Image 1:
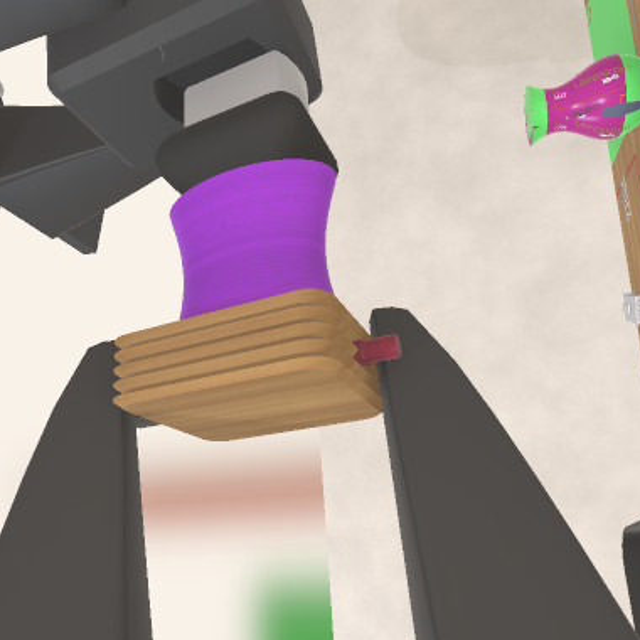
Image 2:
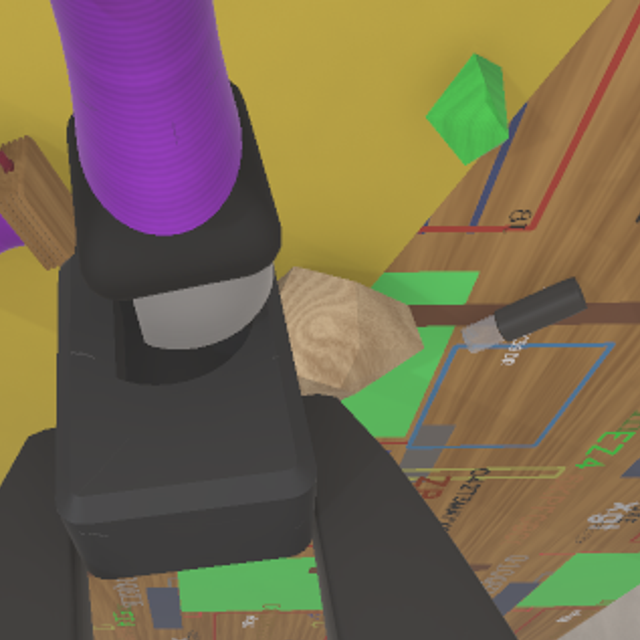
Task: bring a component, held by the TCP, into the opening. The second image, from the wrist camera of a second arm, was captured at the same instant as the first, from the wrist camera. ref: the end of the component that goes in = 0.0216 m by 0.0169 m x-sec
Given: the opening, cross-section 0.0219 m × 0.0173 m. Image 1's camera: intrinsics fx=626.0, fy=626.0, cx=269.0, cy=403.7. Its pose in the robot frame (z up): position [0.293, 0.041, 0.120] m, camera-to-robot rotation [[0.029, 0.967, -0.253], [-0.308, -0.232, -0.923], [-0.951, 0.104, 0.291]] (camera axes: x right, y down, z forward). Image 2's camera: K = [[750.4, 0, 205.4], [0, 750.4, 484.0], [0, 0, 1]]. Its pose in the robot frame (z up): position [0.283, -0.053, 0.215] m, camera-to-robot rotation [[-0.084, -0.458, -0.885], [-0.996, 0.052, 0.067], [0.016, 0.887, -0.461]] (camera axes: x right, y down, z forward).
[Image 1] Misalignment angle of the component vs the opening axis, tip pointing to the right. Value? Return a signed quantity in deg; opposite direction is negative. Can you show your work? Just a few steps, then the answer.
Tip at (245, 92)
50 mm back along its center line: (255, 359)
If it were straight, that would be at (277, 359)
The difference has a component of 21.9 px to the left
At about 6.53 px/mm, that's 21.9 / 6.53 = 3.4 mm
Its rear end leans asin(3.4 / 50) = 4° that way, so its tip points to the right
Answer: 4
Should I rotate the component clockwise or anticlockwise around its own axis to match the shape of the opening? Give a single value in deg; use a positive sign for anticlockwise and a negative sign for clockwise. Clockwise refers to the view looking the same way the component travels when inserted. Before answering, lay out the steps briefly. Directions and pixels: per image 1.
Across its tip, its midline runs from (196, 113) to (299, 70)
Matched to the opening, that would run from (195, 111) to (300, 73)
So it's rolled about 3° anticlockwise
Answer: -3
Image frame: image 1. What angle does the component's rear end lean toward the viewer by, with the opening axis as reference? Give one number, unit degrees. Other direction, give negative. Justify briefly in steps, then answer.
Tip at (245, 92)
50 mm back along its center line: (255, 359)
If it were straight, that would be at (277, 359)
The difference has a component of 1.2 px toward the viewer
At about 2.25 px/mm, that's 1.2 / 2.25 = 0.5 mm
Its rear end leans asin(0.5 / 50) = 1° that way, so its tip points away from the viewer
Answer: 1
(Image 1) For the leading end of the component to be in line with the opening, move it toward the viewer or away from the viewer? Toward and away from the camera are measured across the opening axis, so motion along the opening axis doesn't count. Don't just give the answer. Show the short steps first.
Image 1: tip at (245, 92), opening at (216, 85)
Image 2: tip at (187, 284), opening at (164, 315)
Let g be the gap along the axis, d the offset away from image 1's camera, and s the offset to the right in image 1
s ≈ 4.9 mm
In image 1 it looks 1.5 mm out along the axis: 0.73 g + 0.68 d - 0.02 s = 1.5
In image 2 it looks 3.3 mm out along the axis: 0.71 g - 0.3 d + 0.63 s = 3.3
Solving: g = 0.9 mm, d = 1.4 mm
Answer: Toward
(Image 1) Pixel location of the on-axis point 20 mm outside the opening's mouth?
(226, 184)
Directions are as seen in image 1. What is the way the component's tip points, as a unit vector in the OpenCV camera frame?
[-0.04, -0.96, 0.29]
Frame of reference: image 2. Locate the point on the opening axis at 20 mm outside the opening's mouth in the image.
(138, 171)
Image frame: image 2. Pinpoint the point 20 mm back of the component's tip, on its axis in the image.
(160, 143)
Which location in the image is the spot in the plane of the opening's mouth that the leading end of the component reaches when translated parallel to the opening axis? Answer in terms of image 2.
(187, 289)
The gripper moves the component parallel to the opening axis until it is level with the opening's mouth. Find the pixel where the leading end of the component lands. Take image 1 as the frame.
(245, 88)
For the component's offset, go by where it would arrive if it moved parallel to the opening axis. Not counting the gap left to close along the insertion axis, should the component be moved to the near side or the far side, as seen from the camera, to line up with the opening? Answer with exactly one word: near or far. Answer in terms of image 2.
near
